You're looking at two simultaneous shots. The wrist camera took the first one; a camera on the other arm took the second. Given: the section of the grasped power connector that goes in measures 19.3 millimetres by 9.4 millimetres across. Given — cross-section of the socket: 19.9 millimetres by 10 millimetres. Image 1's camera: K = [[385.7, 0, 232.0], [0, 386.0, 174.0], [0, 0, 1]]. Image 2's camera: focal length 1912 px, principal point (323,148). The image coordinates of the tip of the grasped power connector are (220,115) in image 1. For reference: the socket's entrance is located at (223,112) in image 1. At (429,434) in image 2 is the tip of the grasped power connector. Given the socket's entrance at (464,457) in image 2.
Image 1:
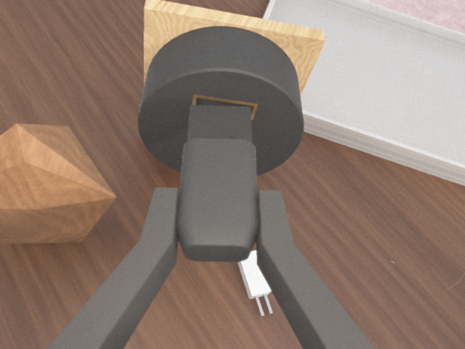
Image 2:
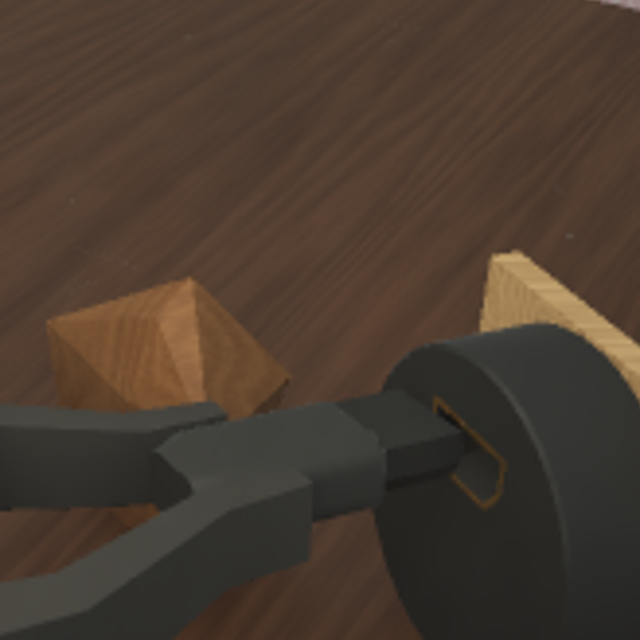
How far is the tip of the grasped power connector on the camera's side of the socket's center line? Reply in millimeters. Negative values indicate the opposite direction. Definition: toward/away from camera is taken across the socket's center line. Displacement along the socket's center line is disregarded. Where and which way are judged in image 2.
2
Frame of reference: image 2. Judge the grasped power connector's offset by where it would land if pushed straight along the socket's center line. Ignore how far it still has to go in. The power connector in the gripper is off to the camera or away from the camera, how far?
To the camera, 2 mm.
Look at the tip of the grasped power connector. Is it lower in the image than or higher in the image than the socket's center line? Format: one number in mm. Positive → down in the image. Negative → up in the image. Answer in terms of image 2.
-5
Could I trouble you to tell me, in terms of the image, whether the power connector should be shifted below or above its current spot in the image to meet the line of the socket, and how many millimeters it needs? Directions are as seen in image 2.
Below, 5 mm
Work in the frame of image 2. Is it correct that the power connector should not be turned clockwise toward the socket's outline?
No
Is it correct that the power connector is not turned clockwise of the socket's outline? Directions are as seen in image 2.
Yes
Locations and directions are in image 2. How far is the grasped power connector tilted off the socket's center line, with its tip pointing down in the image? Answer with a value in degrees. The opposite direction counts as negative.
0
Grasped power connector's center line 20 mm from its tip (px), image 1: (219,164)
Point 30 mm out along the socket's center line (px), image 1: (220,182)
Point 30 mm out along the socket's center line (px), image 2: (313,493)
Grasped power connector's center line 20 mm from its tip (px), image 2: (328,458)
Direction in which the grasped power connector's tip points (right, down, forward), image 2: [0.86, -0.12, 0.50]
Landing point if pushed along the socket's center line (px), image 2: (463,426)
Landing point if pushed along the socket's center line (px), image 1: (220,100)
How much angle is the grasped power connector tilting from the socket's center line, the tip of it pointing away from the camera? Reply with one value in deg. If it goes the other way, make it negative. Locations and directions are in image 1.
1
